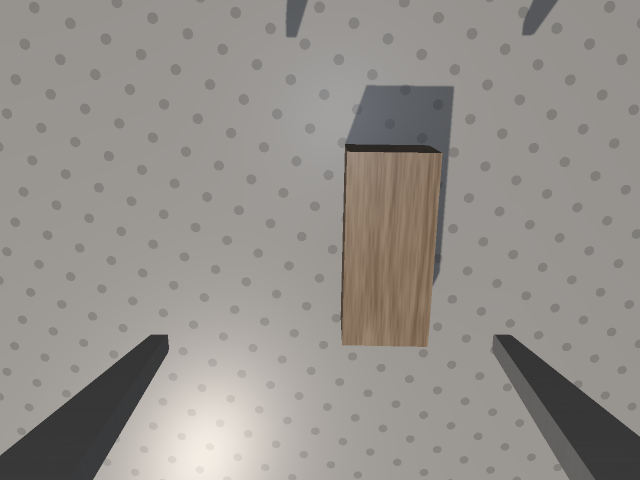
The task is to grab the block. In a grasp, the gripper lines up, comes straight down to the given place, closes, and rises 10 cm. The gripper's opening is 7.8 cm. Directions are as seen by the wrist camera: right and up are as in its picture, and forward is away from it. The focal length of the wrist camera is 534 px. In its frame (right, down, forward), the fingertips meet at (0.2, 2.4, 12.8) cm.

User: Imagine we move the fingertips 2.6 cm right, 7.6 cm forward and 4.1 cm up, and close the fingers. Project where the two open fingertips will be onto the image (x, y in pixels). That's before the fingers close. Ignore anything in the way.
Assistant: (292, 196) and (496, 195)

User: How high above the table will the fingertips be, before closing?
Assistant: 0.6 cm

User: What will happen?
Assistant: It's held firmly, and lifts cleanly.

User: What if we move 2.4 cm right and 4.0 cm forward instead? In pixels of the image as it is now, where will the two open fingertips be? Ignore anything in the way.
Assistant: (281, 317) and (529, 317)

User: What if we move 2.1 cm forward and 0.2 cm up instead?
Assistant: (188, 319) and (466, 319)

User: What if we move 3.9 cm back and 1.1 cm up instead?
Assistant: (103, 317) and (567, 317)

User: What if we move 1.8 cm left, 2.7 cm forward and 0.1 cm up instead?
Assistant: (132, 319) and (399, 319)
